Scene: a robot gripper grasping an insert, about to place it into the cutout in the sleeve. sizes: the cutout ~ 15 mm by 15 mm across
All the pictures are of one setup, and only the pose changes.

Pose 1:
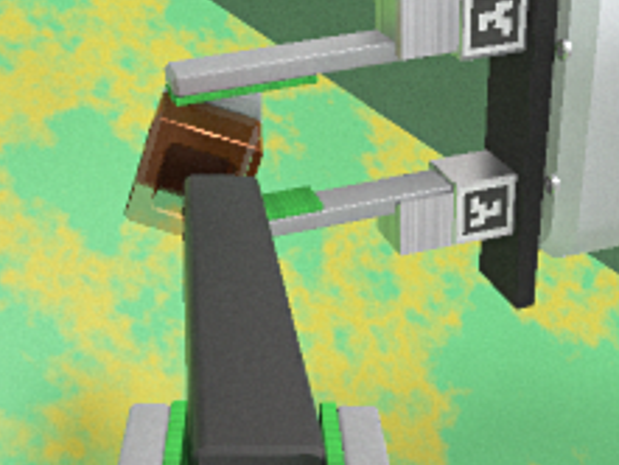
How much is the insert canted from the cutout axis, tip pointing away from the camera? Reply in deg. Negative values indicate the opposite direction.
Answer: 1.1
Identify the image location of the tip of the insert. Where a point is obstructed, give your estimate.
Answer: [220, 209]
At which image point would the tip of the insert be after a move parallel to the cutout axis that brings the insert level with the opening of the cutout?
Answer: [223, 180]
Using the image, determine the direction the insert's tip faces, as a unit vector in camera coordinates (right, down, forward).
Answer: [-0.06, -0.37, 0.93]
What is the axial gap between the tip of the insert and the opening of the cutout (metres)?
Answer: 0.0173

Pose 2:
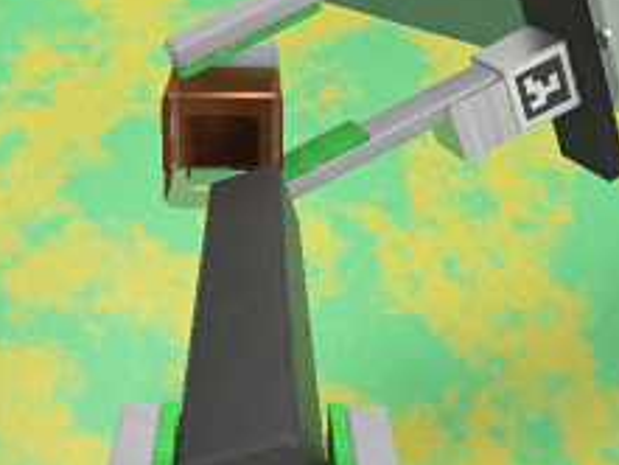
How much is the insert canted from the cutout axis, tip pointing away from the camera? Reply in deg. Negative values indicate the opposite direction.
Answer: 1.2
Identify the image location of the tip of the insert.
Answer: [254, 205]
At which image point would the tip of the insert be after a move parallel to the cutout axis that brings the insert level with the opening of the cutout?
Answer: [254, 185]
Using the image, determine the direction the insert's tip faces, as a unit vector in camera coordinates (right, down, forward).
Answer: [0.02, -0.38, 0.93]
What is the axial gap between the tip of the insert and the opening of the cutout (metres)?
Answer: 0.0109

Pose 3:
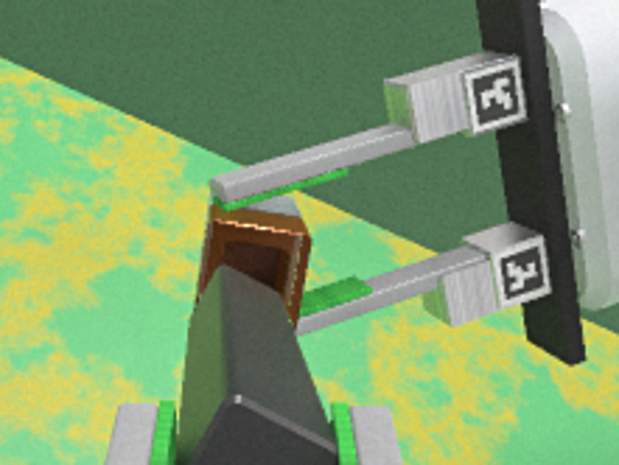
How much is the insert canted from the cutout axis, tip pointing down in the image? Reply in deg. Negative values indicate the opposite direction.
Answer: 4.3
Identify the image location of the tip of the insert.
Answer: [235, 309]
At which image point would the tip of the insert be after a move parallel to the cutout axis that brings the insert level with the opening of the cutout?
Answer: [233, 275]
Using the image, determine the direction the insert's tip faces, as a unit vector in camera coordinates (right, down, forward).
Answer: [-0.03, -0.11, 0.99]
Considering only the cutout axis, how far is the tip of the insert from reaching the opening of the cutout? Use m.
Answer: Unclear when looking along the axis: probably 0.0210 to 0.0450 m. A side view would help.

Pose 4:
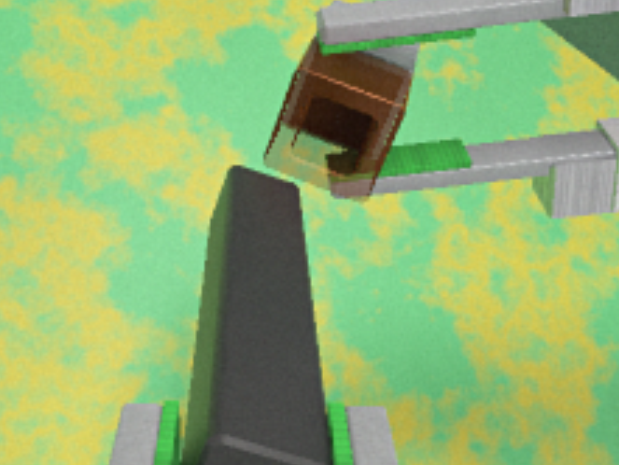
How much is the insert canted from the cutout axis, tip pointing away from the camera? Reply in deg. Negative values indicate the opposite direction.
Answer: 10.3
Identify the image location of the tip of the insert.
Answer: [254, 206]
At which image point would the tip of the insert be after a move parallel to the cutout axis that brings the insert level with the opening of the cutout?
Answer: [277, 157]
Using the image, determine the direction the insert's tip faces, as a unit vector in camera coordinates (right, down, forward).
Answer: [0.02, -0.38, 0.93]
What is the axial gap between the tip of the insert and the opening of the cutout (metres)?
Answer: 0.0234

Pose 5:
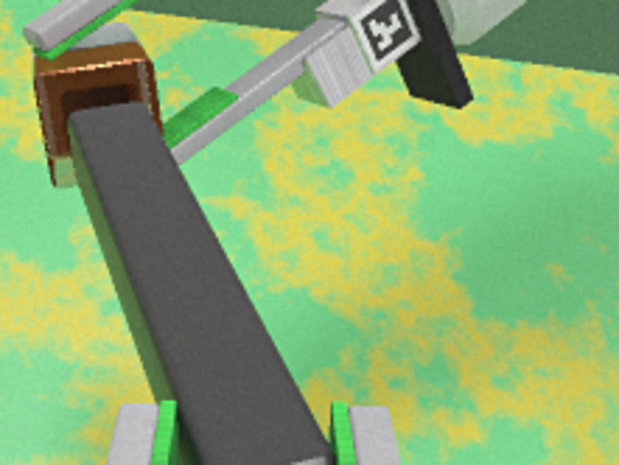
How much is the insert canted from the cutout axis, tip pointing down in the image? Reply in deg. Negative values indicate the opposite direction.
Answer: -13.2
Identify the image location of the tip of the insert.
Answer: [109, 140]
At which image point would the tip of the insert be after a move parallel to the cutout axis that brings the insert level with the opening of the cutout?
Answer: [102, 115]
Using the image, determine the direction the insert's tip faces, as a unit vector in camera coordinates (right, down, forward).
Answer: [-0.31, -0.53, 0.79]
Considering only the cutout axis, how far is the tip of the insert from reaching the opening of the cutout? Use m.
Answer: Unclear when looking along the axis: probably 0.0130 to 0.0340 m. A side view would help.

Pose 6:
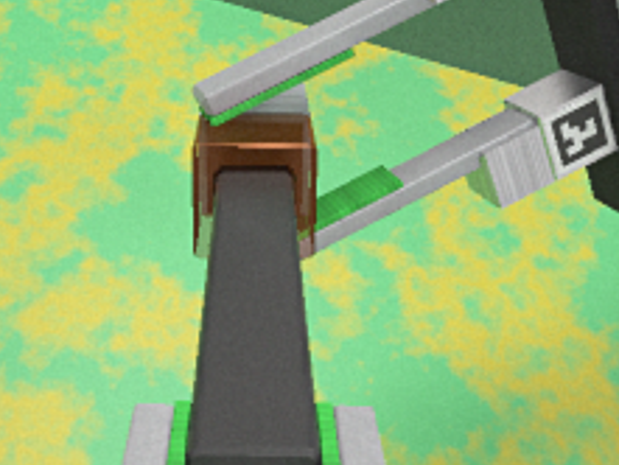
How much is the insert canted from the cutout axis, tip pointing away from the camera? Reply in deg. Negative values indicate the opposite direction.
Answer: 0.0
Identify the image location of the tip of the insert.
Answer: [254, 206]
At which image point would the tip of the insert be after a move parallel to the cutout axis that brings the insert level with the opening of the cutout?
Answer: [254, 203]
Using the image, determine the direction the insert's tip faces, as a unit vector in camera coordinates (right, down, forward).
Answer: [0.02, -0.38, 0.93]
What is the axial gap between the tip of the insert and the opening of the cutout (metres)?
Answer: 0.0013

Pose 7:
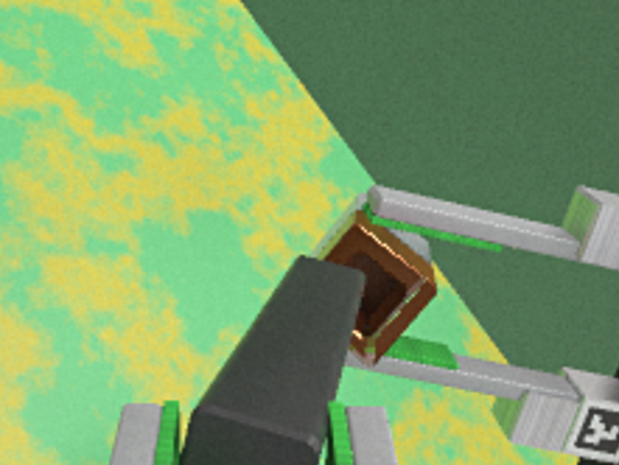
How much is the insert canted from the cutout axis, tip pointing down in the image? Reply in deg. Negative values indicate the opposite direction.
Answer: 1.1
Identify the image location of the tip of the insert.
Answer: [323, 296]
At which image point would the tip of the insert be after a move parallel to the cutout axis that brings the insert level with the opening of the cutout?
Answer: [331, 269]
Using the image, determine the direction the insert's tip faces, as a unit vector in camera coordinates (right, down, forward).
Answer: [0.19, -0.15, 0.97]
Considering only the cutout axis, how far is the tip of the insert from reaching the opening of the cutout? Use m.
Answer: Unclear when looking along the axis: probably 0.0180 to 0.0410 m. A side view would help.

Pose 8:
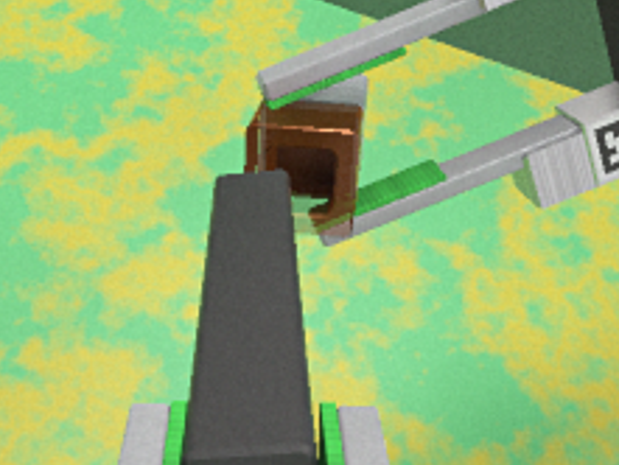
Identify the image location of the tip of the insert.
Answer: [254, 206]
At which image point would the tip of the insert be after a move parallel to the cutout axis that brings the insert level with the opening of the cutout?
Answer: [269, 170]
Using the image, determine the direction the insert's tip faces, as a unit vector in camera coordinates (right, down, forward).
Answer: [0.02, -0.38, 0.93]
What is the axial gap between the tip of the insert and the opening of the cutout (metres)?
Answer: 0.0224
